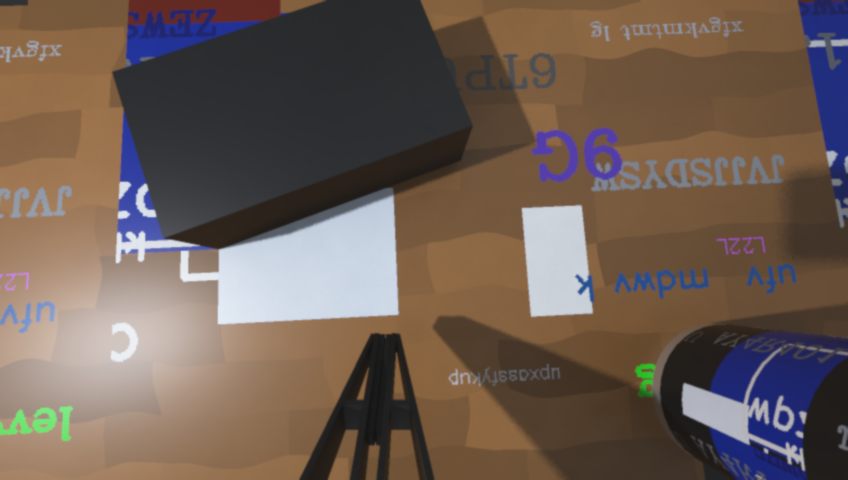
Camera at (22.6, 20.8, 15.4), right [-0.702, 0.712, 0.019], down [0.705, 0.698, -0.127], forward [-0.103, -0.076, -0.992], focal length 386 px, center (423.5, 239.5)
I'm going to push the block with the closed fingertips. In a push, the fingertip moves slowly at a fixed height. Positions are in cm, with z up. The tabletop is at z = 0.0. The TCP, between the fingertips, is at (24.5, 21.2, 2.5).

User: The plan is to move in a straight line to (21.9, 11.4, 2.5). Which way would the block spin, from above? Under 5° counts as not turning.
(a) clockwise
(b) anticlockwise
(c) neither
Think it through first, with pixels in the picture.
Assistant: The push goes from (385, 339) to (240, 86).
In the picture, it goes mostly up.
The center of mass is at (307, 121). Projected to the push's height, it's at (300, 111).
The push's line passes left of the center of mass.
Pushing up, left of the center of mass, turns it clockwise.
Answer: a

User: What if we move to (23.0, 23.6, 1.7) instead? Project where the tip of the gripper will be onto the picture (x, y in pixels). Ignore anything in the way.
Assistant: (465, 355)

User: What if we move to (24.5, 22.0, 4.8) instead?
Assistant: (400, 372)

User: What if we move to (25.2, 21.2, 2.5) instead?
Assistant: (369, 355)
